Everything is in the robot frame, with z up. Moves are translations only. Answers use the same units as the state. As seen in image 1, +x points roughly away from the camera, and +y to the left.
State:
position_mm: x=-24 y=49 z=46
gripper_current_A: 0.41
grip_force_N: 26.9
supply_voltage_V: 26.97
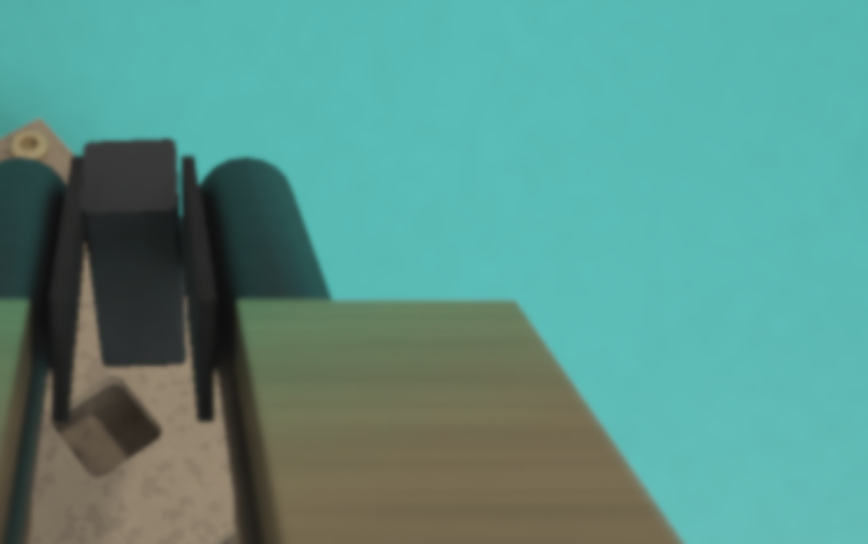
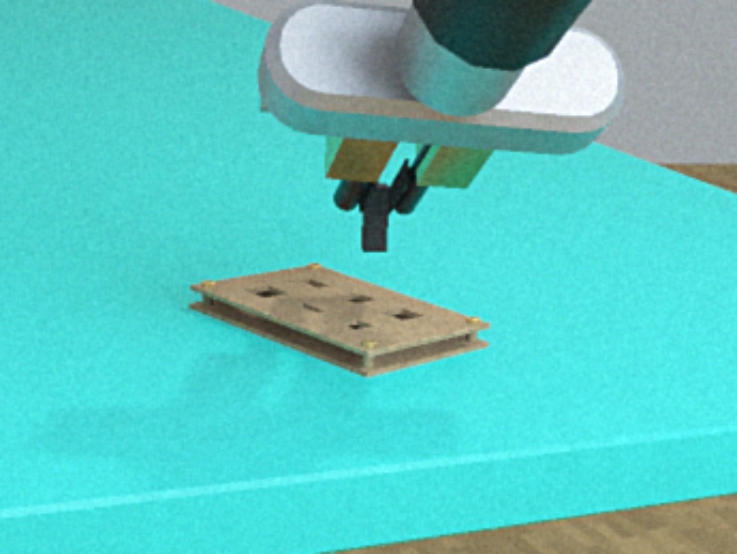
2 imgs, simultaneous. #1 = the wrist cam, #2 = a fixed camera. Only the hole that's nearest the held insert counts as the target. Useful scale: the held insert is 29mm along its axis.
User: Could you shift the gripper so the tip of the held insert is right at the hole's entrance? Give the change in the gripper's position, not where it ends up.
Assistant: x=-1 y=5 z=-22
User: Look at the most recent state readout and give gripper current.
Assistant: 0.41 A
